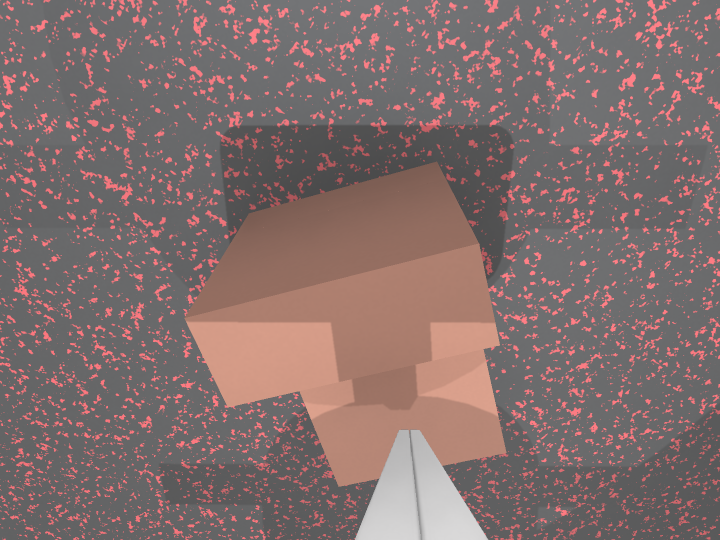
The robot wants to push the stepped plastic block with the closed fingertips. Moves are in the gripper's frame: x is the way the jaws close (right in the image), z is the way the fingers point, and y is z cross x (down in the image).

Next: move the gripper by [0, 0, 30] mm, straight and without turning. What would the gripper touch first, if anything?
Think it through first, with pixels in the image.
Path of the gripper's tip: [408, 440] to [400, 363]
Height above the table: 24 mm to -6 mm
After 10 mm, a finger hits the stepped plastic block at [413, 401].
Answer: The stepped plastic block
